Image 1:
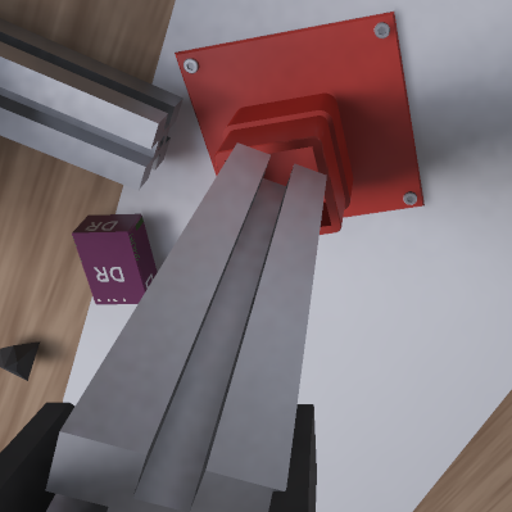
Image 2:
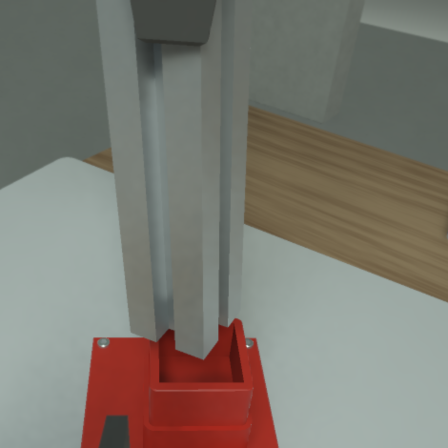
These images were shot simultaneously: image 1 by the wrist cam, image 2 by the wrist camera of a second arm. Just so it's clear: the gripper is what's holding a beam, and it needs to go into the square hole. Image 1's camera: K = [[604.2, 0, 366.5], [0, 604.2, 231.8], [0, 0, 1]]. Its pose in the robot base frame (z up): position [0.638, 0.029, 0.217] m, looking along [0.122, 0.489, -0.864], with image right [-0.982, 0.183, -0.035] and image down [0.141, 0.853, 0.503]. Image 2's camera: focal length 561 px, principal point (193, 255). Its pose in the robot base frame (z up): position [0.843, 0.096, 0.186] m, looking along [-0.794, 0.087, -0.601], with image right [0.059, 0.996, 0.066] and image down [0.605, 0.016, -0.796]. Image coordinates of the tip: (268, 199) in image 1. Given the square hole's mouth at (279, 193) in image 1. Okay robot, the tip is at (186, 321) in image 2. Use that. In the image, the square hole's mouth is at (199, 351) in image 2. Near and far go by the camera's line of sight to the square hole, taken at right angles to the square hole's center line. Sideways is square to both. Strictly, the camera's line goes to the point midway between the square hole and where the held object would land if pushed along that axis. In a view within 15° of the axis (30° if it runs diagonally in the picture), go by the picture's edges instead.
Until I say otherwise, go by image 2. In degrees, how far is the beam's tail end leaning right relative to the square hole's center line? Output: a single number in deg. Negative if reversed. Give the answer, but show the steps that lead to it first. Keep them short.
Tip at (186, 321)
50 mm back along its center line: (183, 201)
If it were straight, that would be at (195, 206)
The difference has a component of 13.4 px left
At about 3.13 px/mm, that's 13.4 / 3.13 = 4.3 mm
Its tail end leans asin(4.3 / 50) = 5° that way, so its tip points right
Answer: -5
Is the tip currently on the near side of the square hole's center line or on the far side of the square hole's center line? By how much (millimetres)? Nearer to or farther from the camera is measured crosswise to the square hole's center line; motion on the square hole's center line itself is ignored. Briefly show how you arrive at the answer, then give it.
Image 2: tip at (186, 321), square hole at (199, 351)
Image 1: tip at (268, 199), square hole at (279, 193)
Let g be the gap along the axis, d the offset away from image 2's camera, and s the offset to the right in image 2
s ≈ -5.7 mm
In image 2 it looks 10.5 mm out along the axis: 0.69 g + 0.73 d + 0.01 s = 10.5
In image 1 it looks -2.7 mm across the axis (right is positive): 0.91 d + 0.42 s = -2.7
Solving: g = 15.7 mm, d = -0.3 mm
Answer: 0.3 mm to the near side
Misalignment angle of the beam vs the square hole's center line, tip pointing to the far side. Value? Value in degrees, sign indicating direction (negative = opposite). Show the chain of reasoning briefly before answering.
Tip at (186, 321)
50 mm back along its center line: (183, 201)
If it were straight, that would be at (195, 206)
The difference has a component of 4.7 px to the far side
At about 1.65 px/mm, that's 4.7 / 1.65 = 2.8 mm
Its tail end leans asin(2.8 / 50) = 3° that way, so its tip points to the near side
Answer: -3
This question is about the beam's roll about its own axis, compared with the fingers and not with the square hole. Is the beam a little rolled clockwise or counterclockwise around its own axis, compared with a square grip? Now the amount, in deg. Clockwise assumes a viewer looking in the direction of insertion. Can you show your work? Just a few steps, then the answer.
Across its tip, its midline runs from (152, 309) to (223, 333)
Square in the fingers, that would run from (147, 318) to (227, 324)
So it's rolled about 21° clockwise
Answer: 21° clockwise
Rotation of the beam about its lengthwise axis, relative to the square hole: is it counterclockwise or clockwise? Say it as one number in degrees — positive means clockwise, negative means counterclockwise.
32
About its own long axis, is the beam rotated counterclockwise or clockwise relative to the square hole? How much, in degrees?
32° clockwise
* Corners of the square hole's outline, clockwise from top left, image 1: (224, 160), (312, 146), (331, 225), (249, 237)
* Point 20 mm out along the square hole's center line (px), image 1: (269, 221)
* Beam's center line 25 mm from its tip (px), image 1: (257, 232)
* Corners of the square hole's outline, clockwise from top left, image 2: (158, 322), (234, 323), (244, 382), (159, 382)
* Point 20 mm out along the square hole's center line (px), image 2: (203, 313)
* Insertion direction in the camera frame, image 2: [-0.07, 0.80, 0.60]
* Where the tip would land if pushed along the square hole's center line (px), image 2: (184, 350)
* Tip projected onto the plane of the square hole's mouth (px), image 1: (276, 179)
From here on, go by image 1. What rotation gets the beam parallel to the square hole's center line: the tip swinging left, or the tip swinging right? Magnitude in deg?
1° right
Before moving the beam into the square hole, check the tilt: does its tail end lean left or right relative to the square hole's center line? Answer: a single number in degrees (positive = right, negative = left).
1
